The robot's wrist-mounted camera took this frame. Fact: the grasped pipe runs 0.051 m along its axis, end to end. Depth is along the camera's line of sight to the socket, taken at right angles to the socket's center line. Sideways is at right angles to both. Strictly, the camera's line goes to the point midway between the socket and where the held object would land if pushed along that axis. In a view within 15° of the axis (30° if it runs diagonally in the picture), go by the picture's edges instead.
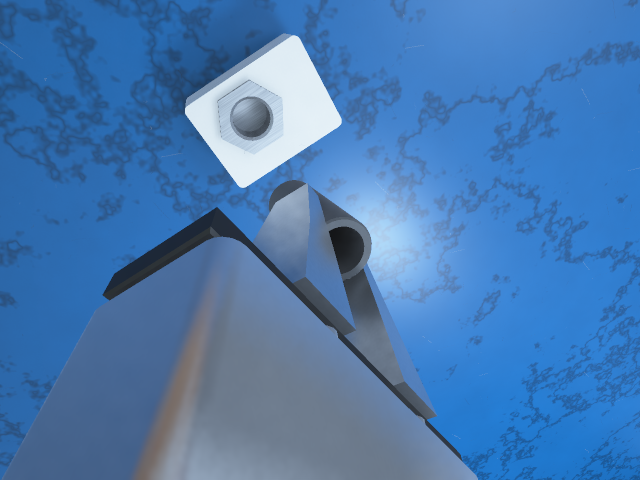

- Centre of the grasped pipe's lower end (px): [293, 204]
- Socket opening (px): [251, 119]
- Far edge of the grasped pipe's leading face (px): [304, 224]
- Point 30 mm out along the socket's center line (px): [259, 132]

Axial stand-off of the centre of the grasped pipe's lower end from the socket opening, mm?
Hard to tell from nearly end-on: about 69 to 93 mm. A side view would settle it.
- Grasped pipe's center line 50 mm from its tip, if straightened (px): [328, 273]
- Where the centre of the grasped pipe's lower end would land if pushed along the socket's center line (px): [264, 149]

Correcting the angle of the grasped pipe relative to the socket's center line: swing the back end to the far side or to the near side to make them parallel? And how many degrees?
Far side, 5.8°

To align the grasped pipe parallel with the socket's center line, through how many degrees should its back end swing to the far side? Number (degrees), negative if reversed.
5.8

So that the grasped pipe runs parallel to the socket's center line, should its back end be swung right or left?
Left

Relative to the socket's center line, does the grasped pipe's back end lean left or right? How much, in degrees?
Right, 6.5°

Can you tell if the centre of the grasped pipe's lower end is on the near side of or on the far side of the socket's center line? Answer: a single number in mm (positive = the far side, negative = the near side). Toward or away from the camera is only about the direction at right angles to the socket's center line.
17

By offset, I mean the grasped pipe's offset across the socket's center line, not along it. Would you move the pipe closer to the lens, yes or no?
Yes
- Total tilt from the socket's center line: 8.7°
